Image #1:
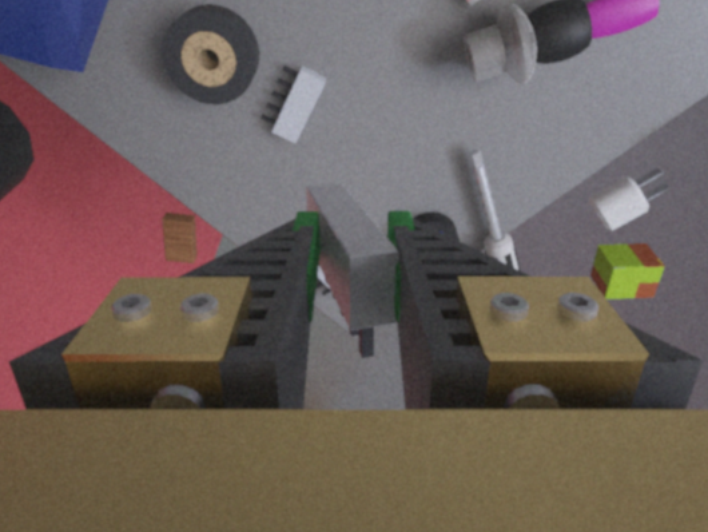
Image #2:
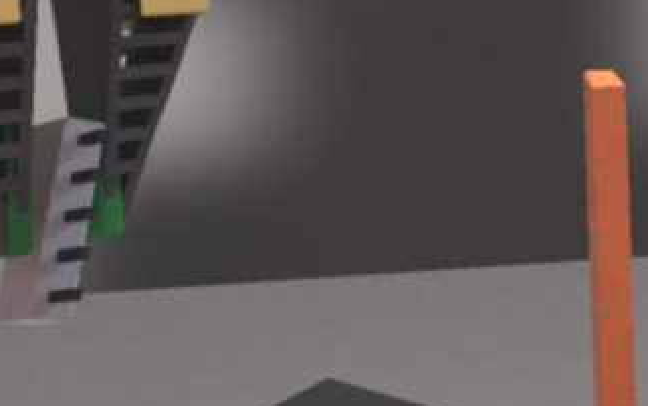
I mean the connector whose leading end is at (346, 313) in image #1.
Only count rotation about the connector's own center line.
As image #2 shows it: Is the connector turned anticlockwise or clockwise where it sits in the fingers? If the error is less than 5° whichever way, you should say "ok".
clockwise

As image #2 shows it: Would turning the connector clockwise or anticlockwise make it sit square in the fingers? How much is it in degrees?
15° anticlockwise
